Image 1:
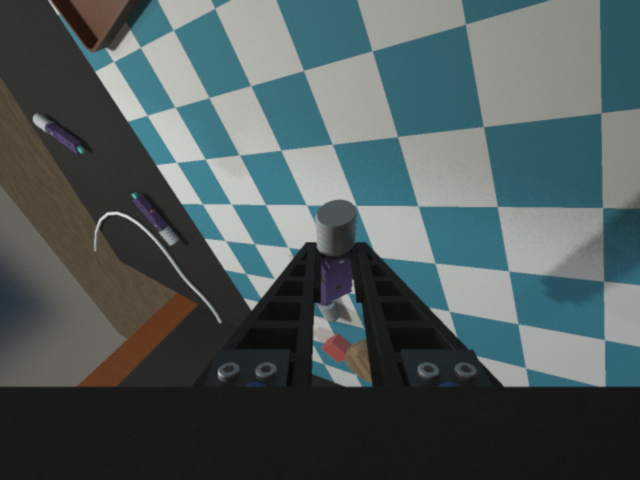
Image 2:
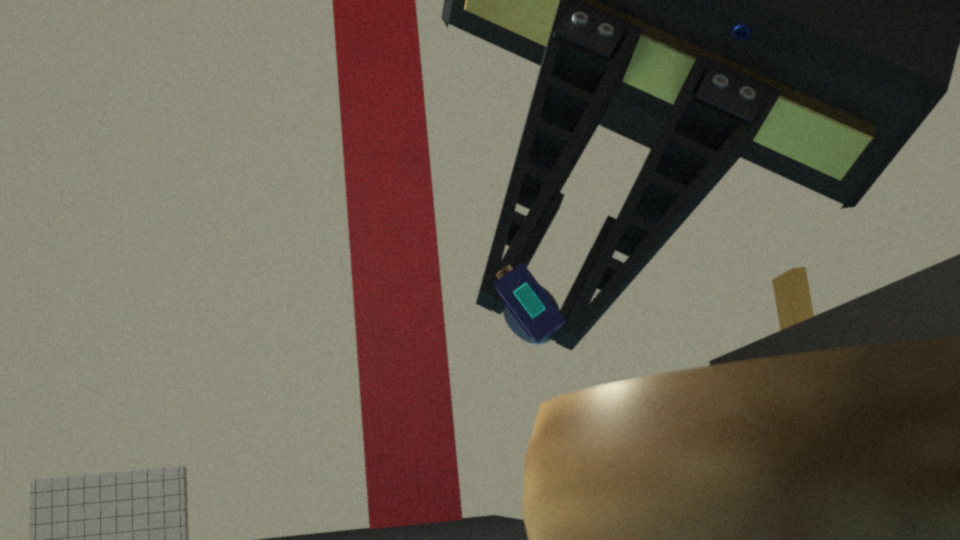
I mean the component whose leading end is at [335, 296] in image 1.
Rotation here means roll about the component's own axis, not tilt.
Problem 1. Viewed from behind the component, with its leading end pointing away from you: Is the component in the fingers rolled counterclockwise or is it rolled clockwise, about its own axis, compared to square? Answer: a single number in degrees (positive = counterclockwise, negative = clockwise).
27
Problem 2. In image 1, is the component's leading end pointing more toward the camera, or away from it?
Away
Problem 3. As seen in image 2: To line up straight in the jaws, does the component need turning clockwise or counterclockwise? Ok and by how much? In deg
27° counterclockwise
